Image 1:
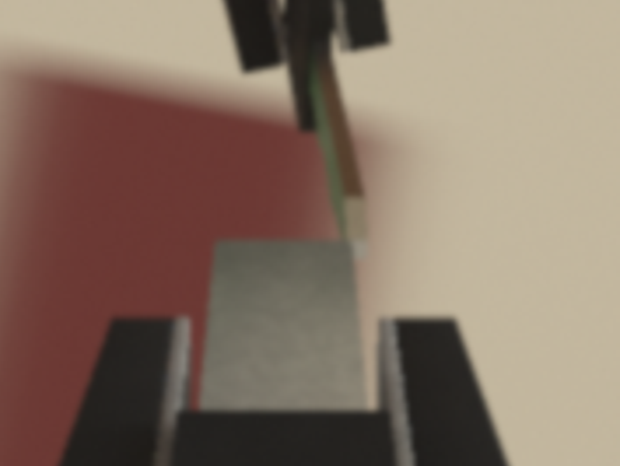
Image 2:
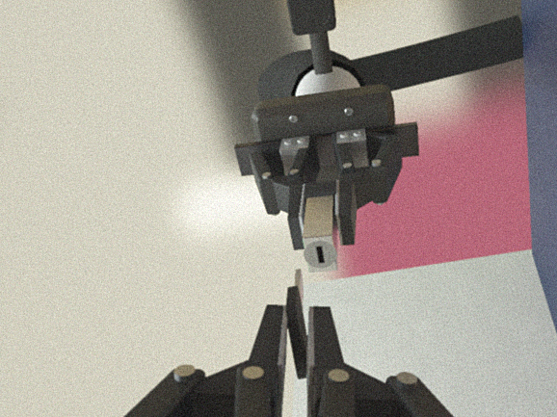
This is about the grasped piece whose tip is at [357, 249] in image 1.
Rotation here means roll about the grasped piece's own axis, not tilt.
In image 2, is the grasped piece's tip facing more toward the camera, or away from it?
away

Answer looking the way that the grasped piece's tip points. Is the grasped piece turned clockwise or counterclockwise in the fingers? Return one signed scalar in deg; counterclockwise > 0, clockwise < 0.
11

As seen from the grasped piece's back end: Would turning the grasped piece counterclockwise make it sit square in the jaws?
no

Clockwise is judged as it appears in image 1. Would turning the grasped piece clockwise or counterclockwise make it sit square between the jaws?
counterclockwise
